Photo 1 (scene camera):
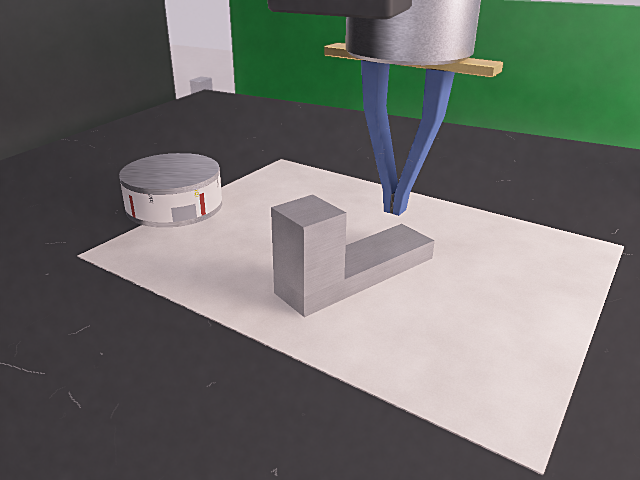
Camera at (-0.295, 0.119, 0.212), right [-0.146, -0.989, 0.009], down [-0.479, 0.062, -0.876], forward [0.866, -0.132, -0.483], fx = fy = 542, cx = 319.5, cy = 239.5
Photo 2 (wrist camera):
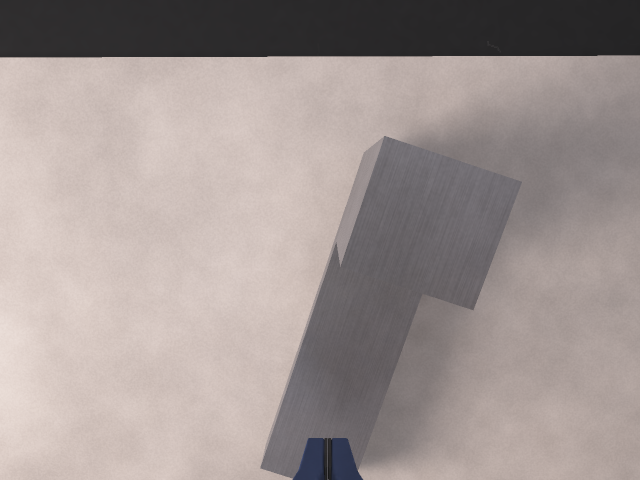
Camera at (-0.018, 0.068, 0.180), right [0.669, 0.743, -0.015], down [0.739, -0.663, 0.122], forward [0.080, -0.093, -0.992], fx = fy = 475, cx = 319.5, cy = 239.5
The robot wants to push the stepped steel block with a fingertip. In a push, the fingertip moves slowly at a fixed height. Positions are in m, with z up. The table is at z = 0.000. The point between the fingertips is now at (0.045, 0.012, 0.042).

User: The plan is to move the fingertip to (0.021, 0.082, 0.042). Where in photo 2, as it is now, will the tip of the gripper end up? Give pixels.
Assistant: (451, 249)

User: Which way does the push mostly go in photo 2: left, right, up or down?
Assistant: up

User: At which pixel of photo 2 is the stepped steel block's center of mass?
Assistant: (378, 281)

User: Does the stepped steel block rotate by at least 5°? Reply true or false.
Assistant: true

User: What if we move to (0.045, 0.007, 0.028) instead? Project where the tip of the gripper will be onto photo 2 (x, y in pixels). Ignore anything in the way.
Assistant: (316, 443)

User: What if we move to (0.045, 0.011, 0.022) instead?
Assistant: (325, 426)

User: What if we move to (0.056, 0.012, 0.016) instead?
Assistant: (346, 436)

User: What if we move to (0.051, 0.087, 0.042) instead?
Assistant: (528, 314)
